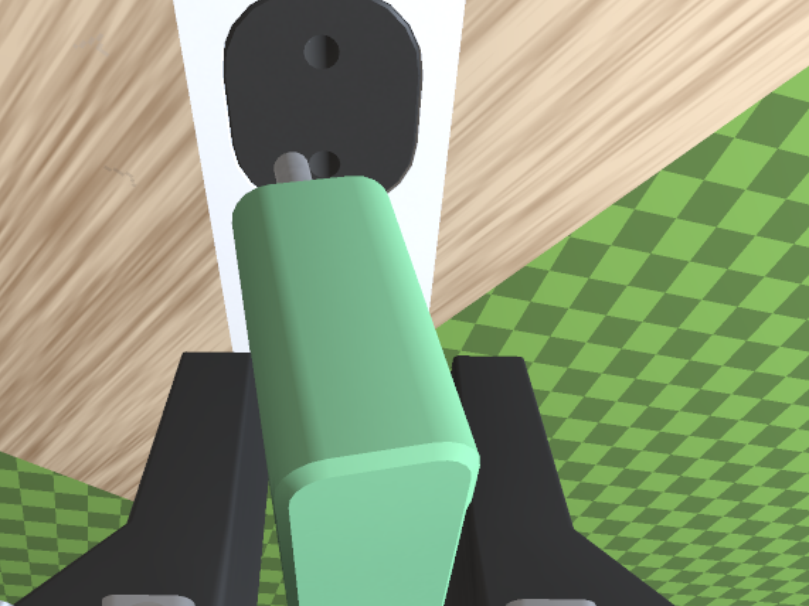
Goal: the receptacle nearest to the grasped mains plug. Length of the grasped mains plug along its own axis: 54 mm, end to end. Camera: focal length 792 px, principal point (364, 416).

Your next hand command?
Swing the grasped mains plug's rear end 9° left, pivoting on its tip. Move the grasped mains plug 4.1 mm right and 0.9 mm to the near side. Then push it straight in.
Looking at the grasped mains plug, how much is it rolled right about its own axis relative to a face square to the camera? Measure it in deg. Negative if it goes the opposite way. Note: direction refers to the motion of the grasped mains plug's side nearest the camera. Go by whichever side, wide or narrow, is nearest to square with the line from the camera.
7
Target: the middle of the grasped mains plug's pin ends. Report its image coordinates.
(294, 225)
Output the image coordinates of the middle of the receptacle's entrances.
(323, 111)
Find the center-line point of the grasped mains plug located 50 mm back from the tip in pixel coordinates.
(367, 549)
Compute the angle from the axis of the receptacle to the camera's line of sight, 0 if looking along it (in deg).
32°
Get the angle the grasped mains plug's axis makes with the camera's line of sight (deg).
39°
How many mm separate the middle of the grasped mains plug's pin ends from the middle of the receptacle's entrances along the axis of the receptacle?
26.1 mm
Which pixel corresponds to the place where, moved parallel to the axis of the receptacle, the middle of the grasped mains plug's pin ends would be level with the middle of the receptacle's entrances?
(296, 116)
